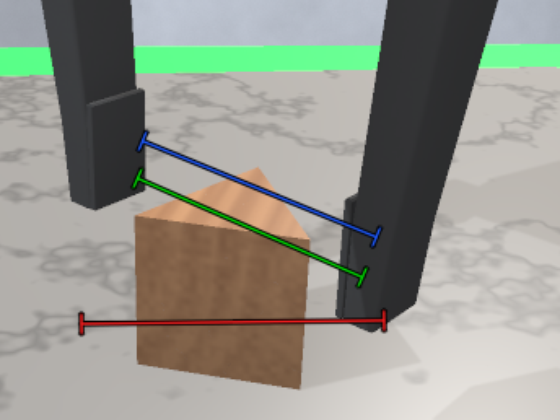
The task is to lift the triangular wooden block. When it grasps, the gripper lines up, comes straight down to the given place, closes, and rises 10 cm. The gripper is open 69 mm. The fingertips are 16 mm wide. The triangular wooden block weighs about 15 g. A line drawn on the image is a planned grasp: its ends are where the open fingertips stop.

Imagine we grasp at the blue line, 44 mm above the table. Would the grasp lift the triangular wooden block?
No
